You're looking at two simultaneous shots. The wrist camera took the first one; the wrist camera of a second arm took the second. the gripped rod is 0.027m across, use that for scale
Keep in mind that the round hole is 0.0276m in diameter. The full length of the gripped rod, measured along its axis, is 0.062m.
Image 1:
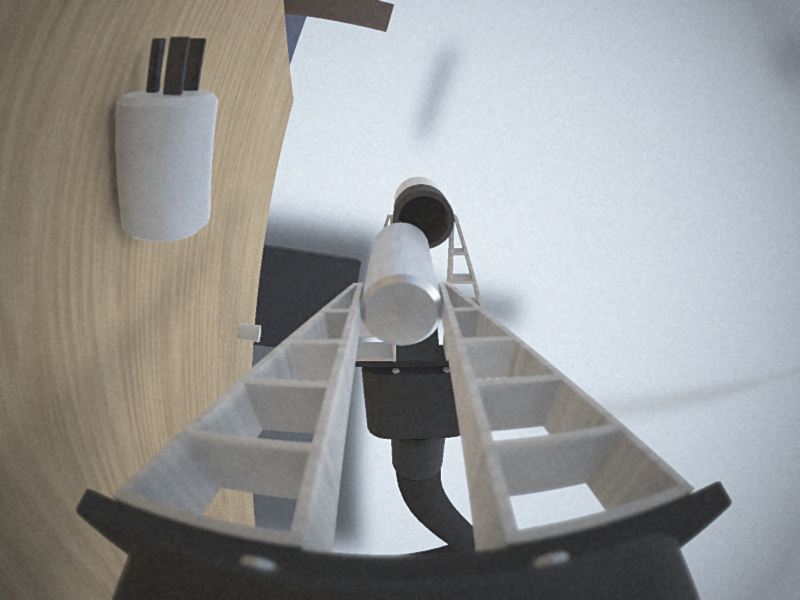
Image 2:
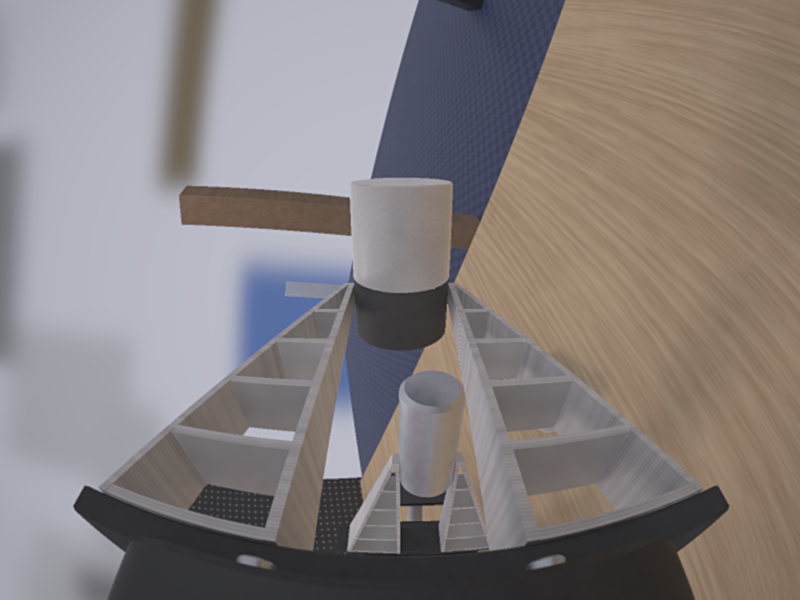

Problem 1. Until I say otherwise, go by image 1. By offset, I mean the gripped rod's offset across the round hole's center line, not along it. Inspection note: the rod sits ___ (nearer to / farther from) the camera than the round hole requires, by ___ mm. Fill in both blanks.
Farther from, 5.7 mm
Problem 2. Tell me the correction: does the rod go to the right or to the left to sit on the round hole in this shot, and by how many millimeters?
To the right, 13.5 millimeters
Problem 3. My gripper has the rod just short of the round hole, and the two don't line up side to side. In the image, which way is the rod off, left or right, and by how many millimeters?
Left, 13.5 mm
